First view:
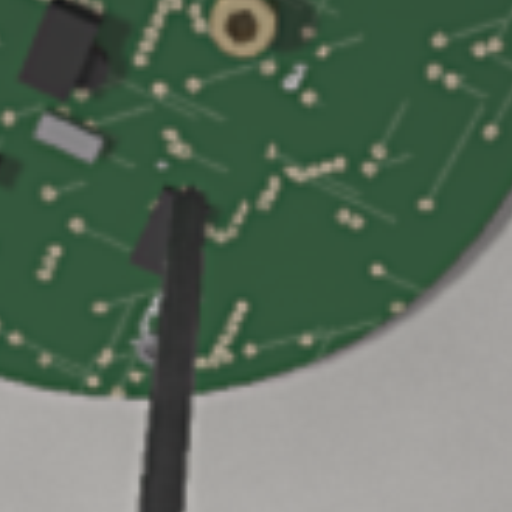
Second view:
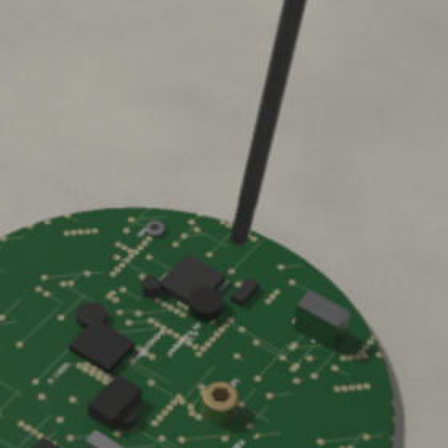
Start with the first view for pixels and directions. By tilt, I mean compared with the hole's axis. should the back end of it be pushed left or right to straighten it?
left

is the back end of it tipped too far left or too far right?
right

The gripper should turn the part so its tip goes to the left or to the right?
So the tip goes to the right.

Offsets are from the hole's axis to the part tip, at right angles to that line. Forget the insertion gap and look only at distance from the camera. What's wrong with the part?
Too close to the camera.

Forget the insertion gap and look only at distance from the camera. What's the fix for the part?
Move it away from the camera.

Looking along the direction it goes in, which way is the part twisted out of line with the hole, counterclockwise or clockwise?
It's twisted 16° counterclockwise out of line.
